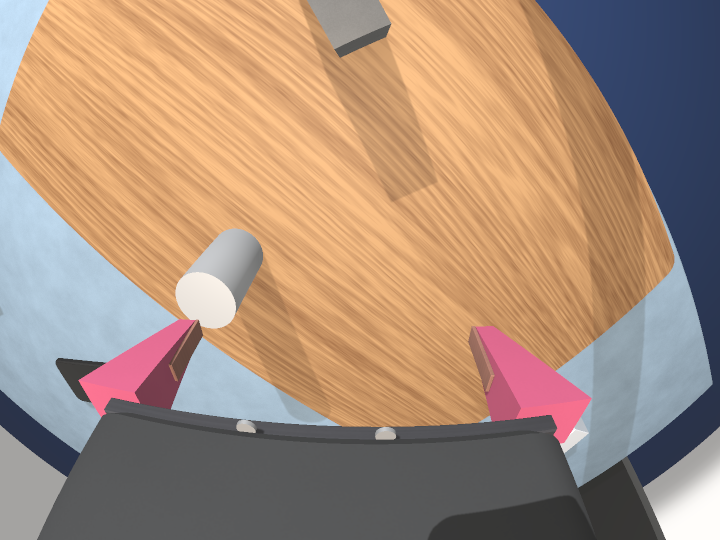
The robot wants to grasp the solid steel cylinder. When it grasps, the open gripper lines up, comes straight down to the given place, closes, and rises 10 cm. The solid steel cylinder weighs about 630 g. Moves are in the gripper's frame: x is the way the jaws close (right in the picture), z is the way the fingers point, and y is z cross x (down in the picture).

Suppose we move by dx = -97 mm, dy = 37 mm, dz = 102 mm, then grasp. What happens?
It's held firmly, and lifts cleanly.
